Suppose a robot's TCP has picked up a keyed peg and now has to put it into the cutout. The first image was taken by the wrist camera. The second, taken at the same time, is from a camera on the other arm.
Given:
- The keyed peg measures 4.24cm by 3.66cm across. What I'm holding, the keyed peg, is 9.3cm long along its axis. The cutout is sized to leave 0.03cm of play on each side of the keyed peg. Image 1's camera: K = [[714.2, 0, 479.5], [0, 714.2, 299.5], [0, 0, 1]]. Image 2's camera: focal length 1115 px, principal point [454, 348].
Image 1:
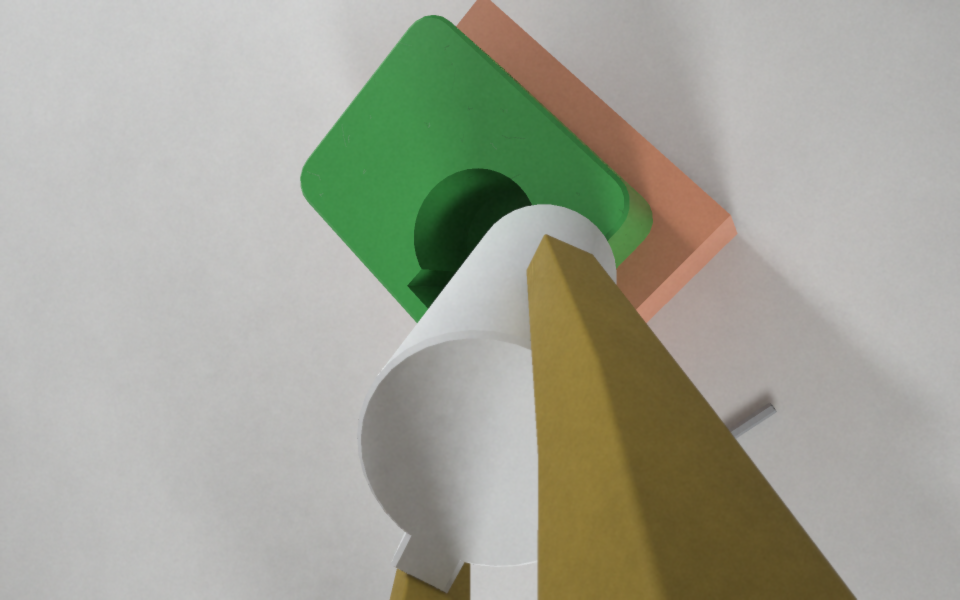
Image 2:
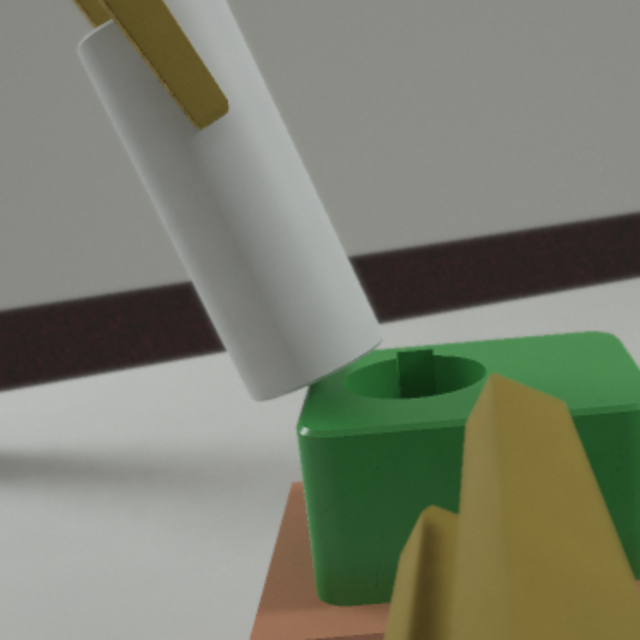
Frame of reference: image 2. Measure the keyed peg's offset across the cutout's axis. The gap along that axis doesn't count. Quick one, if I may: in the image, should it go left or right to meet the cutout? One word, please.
right
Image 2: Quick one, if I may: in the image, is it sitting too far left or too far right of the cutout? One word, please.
left
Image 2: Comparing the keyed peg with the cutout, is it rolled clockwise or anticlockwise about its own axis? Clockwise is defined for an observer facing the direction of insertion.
Anticlockwise
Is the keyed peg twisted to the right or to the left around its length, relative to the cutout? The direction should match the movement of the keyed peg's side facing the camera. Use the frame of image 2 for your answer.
Right
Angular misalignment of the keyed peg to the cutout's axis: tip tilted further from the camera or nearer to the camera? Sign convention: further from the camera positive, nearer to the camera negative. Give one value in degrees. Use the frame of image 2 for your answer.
-7
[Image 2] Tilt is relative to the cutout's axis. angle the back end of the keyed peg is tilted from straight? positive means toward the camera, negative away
-7°
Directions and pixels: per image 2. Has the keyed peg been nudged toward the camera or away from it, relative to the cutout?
Toward it
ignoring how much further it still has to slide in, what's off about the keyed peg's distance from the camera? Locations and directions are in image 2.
it's too close
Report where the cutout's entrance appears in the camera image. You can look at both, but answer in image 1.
[473, 235]
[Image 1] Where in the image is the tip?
[544, 274]
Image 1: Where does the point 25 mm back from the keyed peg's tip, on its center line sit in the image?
[534, 304]
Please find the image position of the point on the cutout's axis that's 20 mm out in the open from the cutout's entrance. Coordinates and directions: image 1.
[444, 229]
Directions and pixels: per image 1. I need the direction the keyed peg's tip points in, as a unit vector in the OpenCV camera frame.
[0.17, -0.30, 0.94]
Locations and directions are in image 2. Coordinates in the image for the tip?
[319, 369]
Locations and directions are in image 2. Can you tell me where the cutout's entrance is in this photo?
[415, 375]
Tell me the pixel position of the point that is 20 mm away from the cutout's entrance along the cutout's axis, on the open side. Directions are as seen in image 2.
[408, 300]
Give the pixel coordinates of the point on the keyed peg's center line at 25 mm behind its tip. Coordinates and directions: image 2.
[275, 278]
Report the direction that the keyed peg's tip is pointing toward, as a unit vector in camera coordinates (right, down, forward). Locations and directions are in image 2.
[0.41, 0.89, 0.18]
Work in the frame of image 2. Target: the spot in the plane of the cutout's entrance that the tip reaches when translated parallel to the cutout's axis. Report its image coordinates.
[321, 392]
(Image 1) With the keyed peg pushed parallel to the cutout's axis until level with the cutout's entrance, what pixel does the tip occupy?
[550, 274]
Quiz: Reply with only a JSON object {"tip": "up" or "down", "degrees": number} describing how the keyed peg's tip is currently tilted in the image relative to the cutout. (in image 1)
{"tip": "up", "degrees": 15}
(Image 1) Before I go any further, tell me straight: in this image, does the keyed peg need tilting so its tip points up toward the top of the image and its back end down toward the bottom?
No
